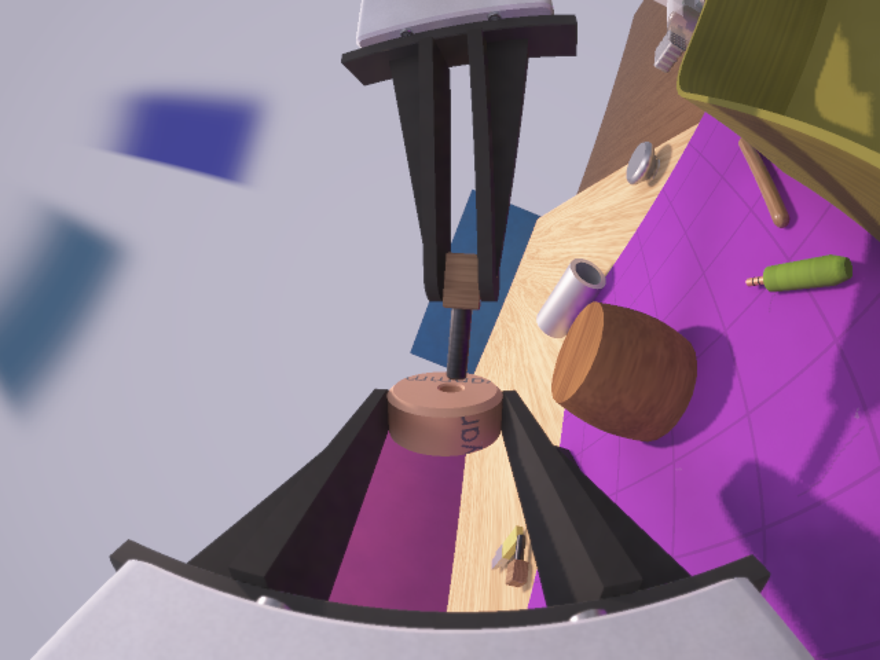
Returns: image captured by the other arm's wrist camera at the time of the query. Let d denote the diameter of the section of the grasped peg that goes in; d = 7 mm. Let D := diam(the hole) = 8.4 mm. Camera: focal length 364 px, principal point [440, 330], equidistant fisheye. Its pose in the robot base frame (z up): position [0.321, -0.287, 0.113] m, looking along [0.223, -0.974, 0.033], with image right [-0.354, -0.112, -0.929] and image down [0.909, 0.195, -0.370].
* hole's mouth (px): [450, 387]
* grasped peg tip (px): [456, 378]
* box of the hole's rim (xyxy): [439, 383, 462, 391]
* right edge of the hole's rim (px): [462, 387]
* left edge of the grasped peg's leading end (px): [448, 378]
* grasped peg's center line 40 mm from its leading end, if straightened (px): [456, 258]
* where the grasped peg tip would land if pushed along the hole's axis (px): [456, 392]
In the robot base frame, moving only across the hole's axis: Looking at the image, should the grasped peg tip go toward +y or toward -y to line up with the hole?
-y
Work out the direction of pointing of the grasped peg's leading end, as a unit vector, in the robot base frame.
[0.95, 0.14, -0.29]
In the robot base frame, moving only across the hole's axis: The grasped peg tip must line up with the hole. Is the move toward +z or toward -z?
+z
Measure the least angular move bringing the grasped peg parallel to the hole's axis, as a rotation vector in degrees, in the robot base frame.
[-3, 4, -7]
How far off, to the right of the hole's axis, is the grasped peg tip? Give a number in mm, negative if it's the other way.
2
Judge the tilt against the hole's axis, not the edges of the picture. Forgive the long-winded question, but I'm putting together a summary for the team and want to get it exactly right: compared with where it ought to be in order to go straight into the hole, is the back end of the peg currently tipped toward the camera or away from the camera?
Away
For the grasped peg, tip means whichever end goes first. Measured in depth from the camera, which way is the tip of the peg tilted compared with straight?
Toward the camera
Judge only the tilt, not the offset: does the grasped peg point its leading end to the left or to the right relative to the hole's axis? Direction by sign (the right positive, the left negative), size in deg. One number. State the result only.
-4
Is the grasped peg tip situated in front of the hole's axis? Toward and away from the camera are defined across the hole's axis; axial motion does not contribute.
yes
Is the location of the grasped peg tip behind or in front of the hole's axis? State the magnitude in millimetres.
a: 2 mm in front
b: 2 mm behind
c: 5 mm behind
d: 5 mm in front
d
